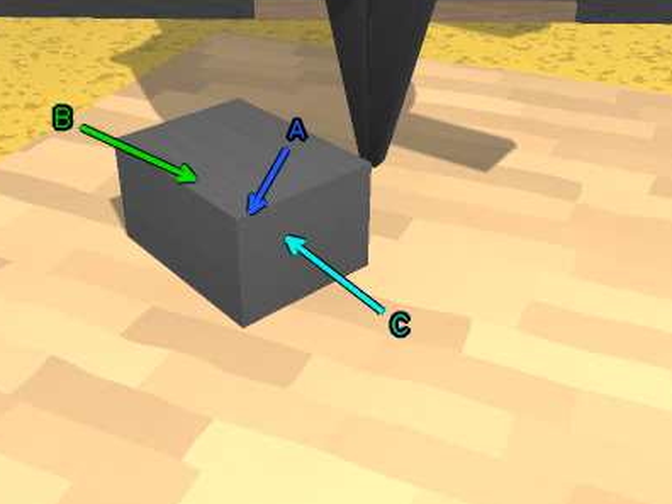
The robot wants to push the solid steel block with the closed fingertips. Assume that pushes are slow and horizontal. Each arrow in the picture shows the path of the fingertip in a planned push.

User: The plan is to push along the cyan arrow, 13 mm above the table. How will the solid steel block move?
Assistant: It slides along with almost no turn.
